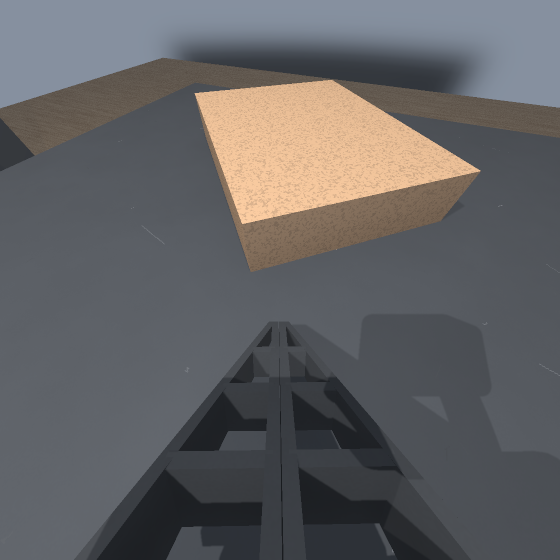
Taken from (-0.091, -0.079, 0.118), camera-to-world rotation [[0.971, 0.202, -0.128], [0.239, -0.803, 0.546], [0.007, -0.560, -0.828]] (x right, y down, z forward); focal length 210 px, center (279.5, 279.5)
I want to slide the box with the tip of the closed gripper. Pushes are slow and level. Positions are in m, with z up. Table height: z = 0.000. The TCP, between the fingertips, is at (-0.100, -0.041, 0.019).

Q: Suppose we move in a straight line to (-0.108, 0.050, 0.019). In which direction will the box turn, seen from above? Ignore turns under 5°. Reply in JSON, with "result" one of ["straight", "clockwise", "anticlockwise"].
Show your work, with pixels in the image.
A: The push goes from (278, 327) to (297, 210).
In the image, it goes mostly up.
The center of mass is at (302, 149).
The push's line passes through the center of mass.
Pushing up, through the center of mass, slides it with almost no turn.
Answer: {"result": "straight"}

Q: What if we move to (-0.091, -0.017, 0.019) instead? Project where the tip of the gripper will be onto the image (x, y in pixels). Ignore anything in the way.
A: (305, 290)
